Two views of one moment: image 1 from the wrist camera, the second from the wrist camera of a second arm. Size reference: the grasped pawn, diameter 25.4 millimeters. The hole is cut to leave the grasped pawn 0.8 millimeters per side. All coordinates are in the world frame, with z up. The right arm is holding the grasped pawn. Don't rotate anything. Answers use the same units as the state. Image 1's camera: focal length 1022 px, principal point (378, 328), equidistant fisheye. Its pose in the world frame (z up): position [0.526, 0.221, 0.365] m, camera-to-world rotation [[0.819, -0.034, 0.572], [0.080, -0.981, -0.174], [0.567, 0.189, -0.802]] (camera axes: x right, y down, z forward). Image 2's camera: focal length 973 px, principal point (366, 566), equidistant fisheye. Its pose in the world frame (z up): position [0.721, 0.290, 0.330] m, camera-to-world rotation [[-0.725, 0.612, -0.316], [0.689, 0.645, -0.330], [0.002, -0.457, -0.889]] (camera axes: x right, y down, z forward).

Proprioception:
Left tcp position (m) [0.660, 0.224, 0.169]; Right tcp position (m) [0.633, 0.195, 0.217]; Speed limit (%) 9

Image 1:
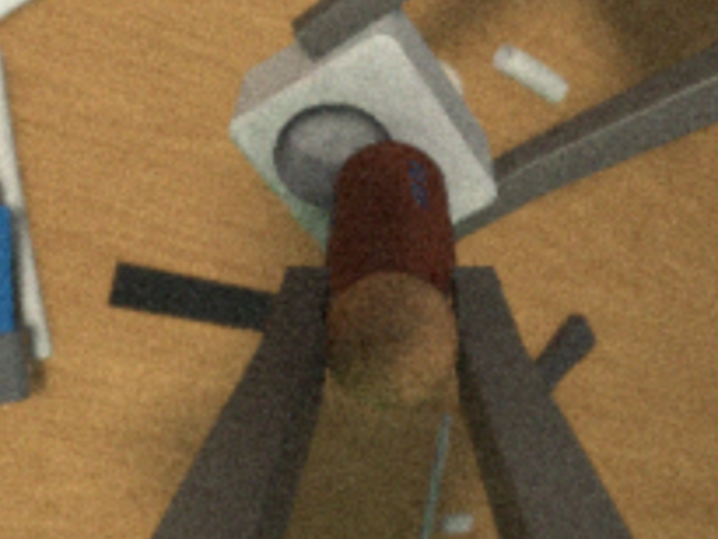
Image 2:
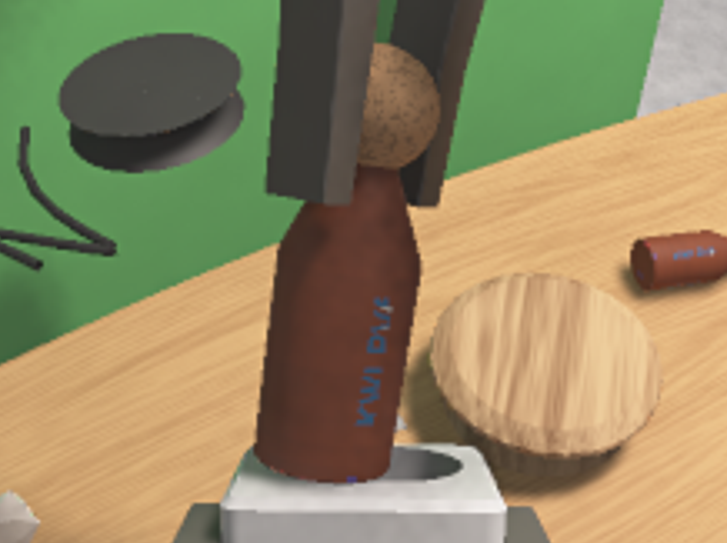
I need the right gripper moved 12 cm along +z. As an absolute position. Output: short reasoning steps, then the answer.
Now at [0.633, 0.195, 0.217]
Move by [0.000, 0.000, 0.120]
x: 0.633 + 0.000 = 0.633
y: 0.195 + 0.000 = 0.195
z: 0.217 + 0.120 = 0.337
Answer: [0.633, 0.195, 0.337]
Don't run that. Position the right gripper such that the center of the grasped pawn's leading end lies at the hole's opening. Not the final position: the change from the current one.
[-0.012, 0.007, -0.006]
